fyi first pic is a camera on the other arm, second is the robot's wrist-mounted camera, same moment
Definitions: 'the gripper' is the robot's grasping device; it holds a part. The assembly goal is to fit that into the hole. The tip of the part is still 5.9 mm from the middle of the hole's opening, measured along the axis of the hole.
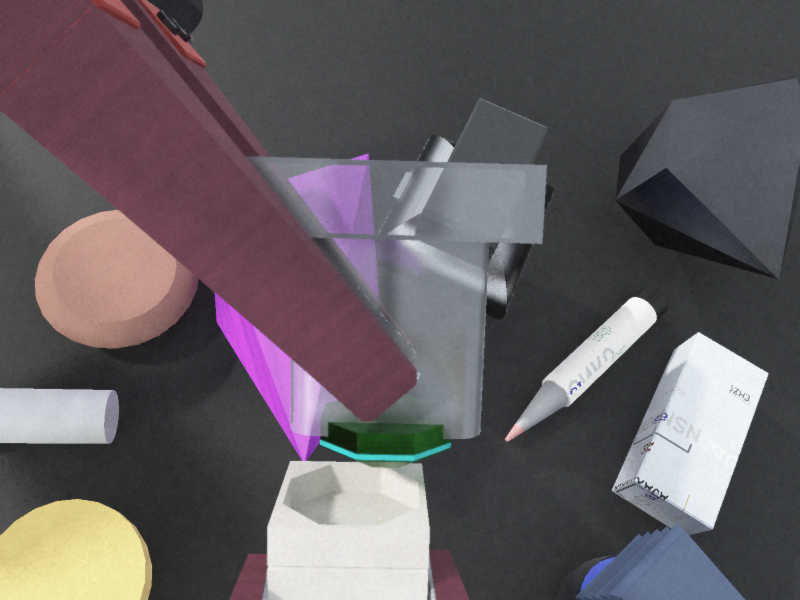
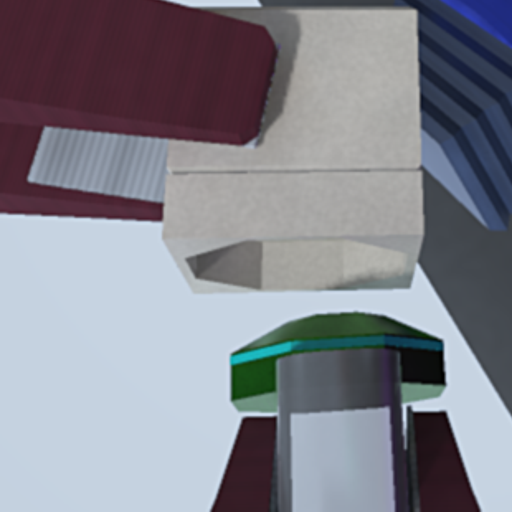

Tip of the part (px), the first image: [384, 456]
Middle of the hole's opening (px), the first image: [352, 492]
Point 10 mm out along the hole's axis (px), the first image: [353, 447]
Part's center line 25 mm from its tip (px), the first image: [387, 342]
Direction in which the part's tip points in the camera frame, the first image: [-0.03, 0.99, 0.15]
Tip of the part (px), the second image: [336, 321]
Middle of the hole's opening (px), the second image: [298, 266]
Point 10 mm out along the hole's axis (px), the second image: [297, 345]
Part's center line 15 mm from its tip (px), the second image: [341, 441]
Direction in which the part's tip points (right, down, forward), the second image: [-0.08, -0.90, 0.42]
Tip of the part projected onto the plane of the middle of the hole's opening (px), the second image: [336, 277]
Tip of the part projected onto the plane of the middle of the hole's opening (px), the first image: [384, 482]

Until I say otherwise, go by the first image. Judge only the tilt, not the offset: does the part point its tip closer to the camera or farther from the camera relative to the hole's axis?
Closer

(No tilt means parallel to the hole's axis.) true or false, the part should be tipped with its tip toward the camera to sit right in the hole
false

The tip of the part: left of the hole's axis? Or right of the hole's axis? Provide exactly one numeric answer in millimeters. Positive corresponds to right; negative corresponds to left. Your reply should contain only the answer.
+6.7

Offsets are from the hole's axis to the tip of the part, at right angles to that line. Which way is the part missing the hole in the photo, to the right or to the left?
It's missing it to the right.

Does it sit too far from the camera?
Yes.

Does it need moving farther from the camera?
No.
